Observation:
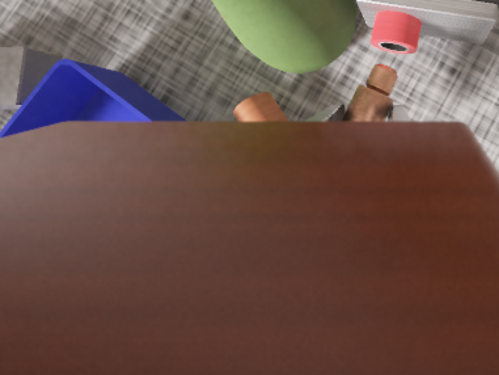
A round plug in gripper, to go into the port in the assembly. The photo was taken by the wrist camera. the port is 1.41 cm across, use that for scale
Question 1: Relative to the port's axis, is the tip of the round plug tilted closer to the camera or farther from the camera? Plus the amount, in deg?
Closer, 1°

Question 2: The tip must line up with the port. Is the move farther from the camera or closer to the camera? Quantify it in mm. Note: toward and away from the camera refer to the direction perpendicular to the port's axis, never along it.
Unclear from this view: probably between 5.0 mm farther and 17.0 mm farther. I'd look again from closer, or from another side.

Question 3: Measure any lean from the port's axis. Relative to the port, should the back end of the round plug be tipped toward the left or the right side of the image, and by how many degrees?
Toward the right side, 14 degrees

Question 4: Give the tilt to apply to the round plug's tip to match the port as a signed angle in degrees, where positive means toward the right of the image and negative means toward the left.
-14°

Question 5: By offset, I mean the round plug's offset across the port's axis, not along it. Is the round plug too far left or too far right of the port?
left

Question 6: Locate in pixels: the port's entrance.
[393, 47]

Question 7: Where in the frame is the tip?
[387, 67]

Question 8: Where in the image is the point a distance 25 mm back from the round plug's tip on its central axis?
[367, 113]

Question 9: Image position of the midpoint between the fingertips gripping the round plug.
[367, 111]

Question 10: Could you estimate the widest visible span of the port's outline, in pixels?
27 px

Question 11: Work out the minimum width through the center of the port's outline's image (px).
7 px

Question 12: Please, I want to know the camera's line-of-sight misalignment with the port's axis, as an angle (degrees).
76°

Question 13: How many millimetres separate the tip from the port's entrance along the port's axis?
12.7 mm
